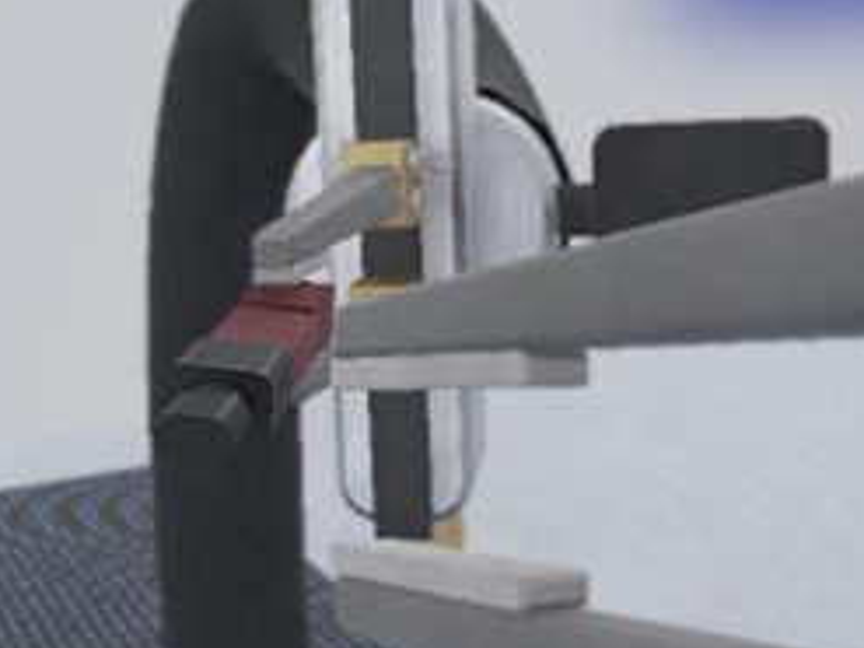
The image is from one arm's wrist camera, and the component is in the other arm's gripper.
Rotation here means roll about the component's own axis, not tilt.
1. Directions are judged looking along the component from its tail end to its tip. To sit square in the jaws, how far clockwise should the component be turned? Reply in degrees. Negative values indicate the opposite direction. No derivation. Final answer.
8.8
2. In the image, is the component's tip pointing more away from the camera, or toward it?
toward
